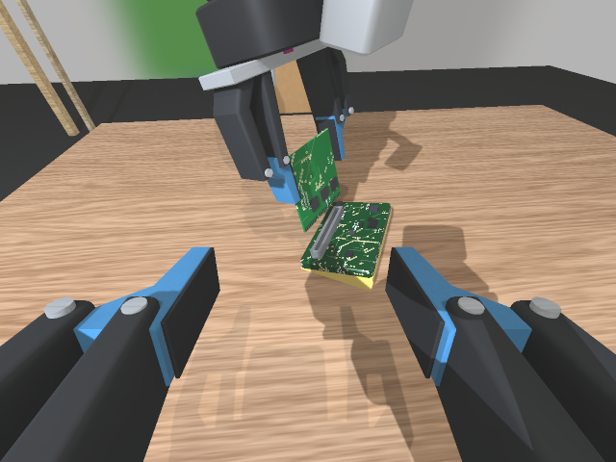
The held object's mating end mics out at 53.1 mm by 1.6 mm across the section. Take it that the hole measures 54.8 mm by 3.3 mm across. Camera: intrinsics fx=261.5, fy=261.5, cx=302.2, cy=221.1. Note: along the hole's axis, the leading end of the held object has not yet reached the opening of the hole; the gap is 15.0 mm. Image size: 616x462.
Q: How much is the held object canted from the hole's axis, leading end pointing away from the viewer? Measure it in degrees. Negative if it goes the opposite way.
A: 0
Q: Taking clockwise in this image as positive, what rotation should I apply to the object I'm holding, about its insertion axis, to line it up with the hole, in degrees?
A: -12°
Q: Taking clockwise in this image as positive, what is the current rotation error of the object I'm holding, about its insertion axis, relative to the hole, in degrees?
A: +12°
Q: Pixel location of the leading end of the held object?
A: [323, 211]
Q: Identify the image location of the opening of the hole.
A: [327, 226]
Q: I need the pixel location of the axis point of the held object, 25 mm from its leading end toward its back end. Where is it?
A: [316, 184]
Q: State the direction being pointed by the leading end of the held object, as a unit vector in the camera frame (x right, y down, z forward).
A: [0.25, 0.79, 0.57]
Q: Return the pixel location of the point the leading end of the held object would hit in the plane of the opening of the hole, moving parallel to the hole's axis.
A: [327, 226]
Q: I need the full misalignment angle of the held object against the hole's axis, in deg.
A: 0
